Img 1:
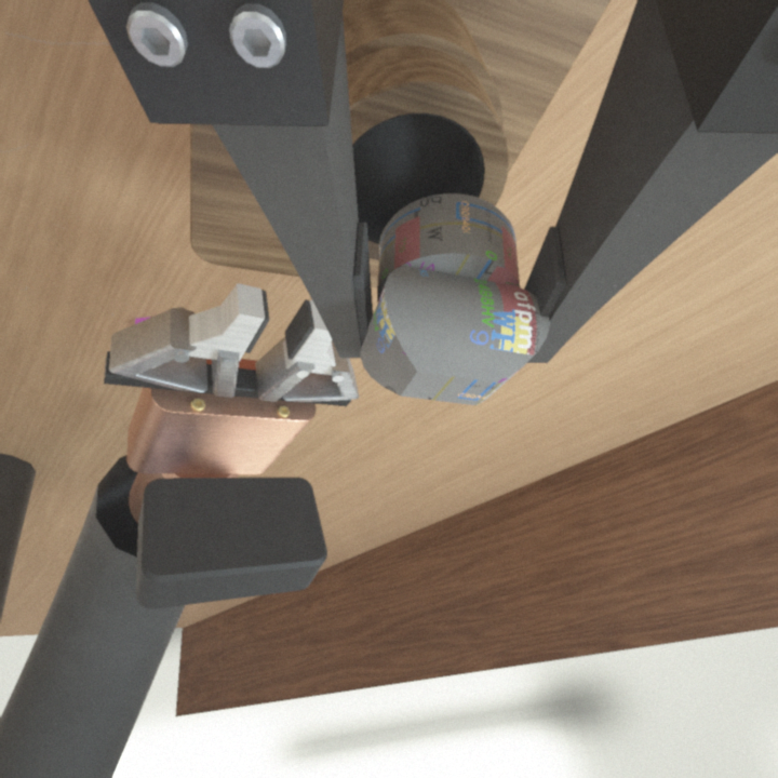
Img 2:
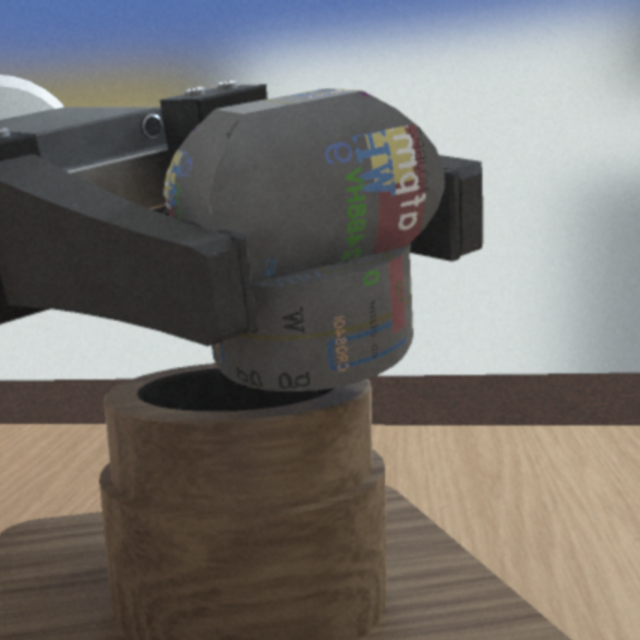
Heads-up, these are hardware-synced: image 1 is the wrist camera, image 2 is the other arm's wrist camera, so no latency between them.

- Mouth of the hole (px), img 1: (410, 188)
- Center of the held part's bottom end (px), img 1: (446, 242)
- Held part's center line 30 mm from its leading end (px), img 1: (448, 360)
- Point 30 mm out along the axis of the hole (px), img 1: (436, 293)
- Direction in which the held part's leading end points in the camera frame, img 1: [0.03, -0.91, 0.40]
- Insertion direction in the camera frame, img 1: [-0.13, -0.85, 0.51]
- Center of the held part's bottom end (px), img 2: (311, 350)
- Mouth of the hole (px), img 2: (236, 386)
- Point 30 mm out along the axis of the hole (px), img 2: (225, 194)
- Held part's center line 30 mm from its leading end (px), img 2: (291, 149)
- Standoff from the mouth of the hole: 6 mm
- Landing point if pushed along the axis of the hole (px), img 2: (313, 389)
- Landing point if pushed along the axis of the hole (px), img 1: (441, 224)
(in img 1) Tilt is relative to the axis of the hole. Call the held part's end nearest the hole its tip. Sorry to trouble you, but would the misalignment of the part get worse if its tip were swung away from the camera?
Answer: No
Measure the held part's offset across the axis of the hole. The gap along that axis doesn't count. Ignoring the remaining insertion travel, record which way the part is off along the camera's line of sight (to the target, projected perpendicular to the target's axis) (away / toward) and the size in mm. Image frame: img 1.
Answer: Away, 12 mm
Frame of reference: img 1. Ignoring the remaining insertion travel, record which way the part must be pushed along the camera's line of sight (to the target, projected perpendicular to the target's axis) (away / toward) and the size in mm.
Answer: Toward, 12 mm
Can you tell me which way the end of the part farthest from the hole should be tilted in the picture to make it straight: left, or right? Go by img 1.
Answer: Right
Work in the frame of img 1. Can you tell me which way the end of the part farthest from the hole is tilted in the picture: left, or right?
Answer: Left
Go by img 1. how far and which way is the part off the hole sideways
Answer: 5 mm right
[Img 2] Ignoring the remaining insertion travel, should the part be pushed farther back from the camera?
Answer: Yes.
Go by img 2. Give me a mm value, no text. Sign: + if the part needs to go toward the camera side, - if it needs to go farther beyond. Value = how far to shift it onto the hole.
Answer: -5
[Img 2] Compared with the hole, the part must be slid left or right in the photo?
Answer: Left
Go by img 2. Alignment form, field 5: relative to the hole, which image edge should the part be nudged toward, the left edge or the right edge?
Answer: Left edge
